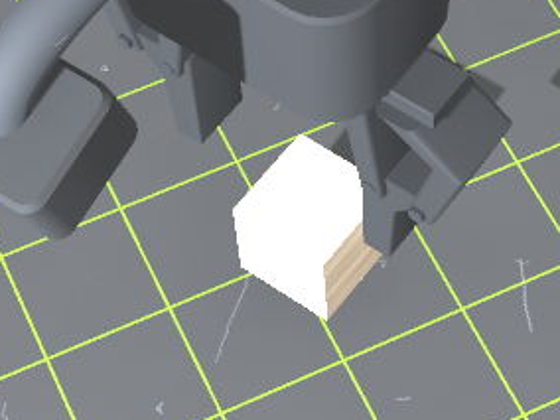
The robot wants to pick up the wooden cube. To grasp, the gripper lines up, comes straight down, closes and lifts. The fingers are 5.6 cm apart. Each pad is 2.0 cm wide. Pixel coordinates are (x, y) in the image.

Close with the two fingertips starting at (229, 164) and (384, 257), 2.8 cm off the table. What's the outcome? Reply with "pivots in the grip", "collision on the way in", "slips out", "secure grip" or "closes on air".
secure grip
